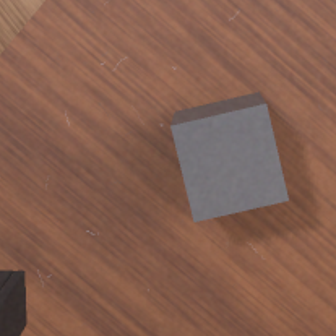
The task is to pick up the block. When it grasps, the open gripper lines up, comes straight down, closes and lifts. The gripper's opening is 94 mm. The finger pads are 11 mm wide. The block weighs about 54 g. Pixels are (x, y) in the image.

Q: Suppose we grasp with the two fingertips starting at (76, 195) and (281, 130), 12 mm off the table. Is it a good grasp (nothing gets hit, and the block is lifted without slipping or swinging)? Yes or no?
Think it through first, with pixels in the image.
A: Way in: clear.
The fingers overlap it by 26 mm from their tips.
Width at the pads: 39 mm
Once gripped, the pads press on it head-on.
Weight: about 54 g
Center of mass: (228, 153), 2 mm horizontally from the middle of where it's gripped
The pads can hold that.
Answer: Yes
